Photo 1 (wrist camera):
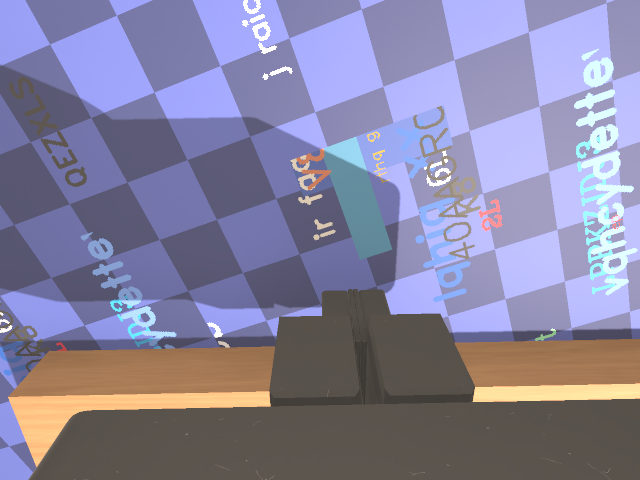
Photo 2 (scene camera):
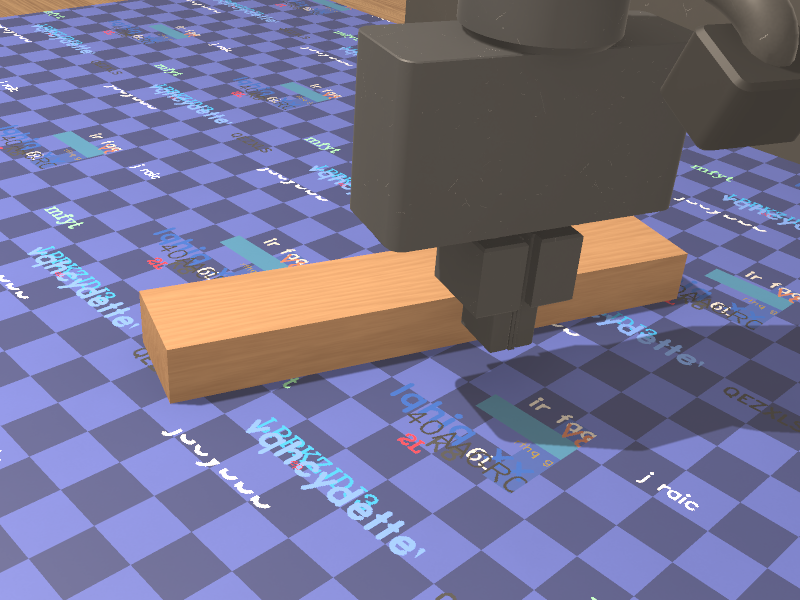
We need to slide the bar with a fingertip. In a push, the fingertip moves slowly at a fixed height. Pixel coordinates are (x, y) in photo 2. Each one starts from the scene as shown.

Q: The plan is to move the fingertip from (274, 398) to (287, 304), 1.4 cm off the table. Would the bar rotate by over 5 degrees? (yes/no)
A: yes

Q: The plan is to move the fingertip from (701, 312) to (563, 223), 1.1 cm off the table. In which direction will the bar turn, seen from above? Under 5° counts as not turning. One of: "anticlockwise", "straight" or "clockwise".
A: anticlockwise

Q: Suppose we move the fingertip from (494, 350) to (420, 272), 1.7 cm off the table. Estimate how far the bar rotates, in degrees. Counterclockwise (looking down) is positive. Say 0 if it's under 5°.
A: 0

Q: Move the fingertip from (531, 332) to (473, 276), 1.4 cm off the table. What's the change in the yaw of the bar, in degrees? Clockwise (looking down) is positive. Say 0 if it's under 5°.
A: -19

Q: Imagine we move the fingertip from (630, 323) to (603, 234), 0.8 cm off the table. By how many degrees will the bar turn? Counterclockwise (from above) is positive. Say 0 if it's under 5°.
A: 25

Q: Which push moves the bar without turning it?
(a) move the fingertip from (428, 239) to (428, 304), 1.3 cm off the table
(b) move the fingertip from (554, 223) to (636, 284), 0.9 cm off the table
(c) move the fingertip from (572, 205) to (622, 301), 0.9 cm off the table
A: (a)

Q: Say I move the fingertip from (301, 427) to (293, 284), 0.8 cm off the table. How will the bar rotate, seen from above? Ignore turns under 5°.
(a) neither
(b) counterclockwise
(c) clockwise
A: c

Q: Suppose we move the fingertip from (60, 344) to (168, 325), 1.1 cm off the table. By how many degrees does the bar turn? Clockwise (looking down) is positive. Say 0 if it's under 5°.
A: 0
